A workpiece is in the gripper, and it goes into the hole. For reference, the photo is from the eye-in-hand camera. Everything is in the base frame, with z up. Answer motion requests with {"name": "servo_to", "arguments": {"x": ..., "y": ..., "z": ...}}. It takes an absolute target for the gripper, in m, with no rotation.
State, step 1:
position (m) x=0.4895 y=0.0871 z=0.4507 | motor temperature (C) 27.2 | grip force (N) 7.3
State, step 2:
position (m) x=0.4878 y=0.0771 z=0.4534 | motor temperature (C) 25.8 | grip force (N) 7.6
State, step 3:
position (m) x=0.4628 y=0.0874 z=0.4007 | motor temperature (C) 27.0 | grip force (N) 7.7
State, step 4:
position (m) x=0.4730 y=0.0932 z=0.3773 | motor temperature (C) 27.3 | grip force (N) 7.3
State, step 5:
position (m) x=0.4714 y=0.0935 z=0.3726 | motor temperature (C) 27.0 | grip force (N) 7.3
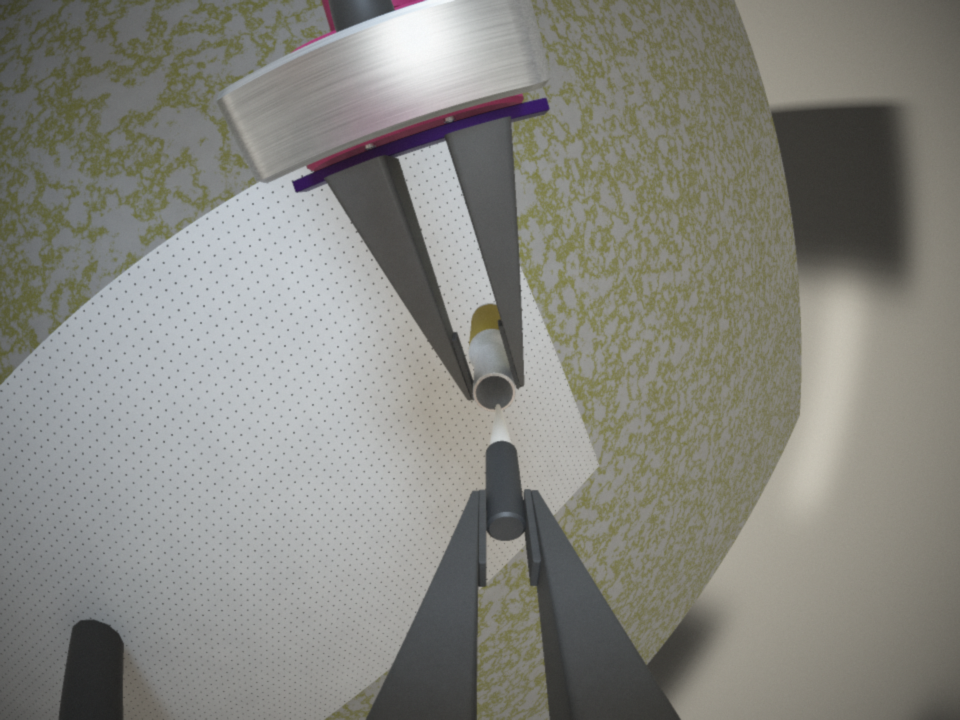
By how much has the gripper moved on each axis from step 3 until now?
x=0.0086 y=0.0061 z=-0.0281
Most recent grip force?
7.3 N
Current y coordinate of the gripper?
0.0935 m
